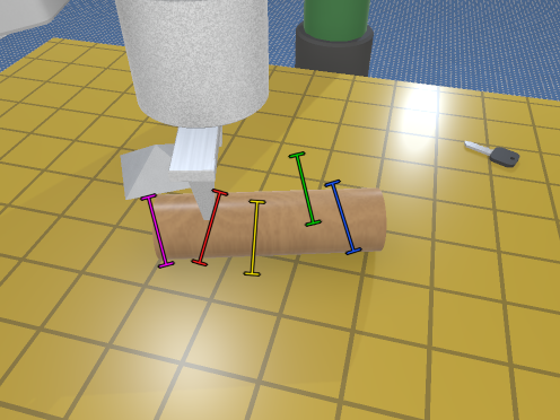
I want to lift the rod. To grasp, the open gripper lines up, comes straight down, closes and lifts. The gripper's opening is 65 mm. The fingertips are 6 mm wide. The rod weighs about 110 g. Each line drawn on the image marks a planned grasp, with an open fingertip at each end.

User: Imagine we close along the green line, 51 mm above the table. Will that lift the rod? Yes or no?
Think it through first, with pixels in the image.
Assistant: Open fingertips: (296, 154) and (313, 223)
Way in: clear.
Between the pads: nothing. They close 10 mm short of it.
Answer: No
